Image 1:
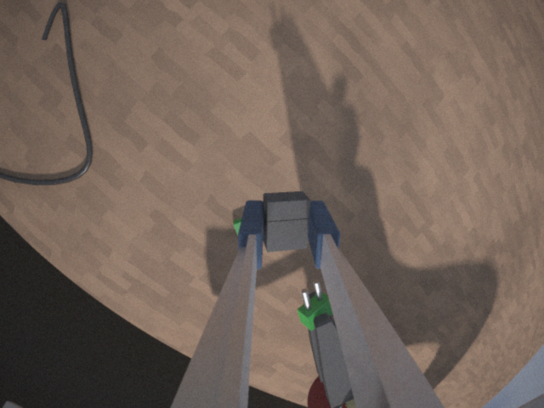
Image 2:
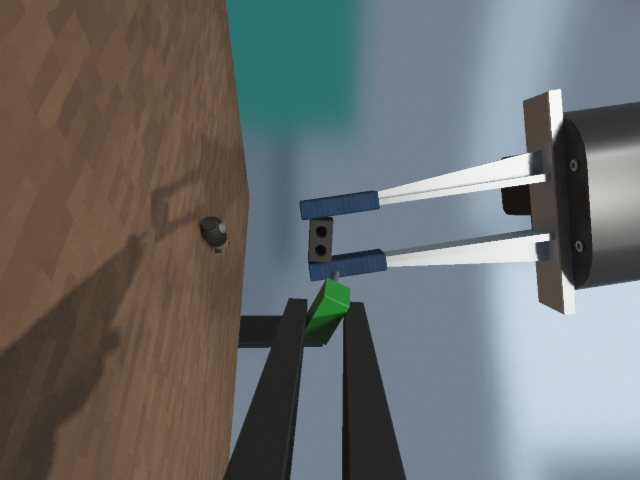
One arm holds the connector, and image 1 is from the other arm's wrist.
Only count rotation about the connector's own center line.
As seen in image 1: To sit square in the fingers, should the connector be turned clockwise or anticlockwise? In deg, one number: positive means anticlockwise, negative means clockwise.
-23
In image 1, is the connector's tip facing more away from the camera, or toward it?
toward
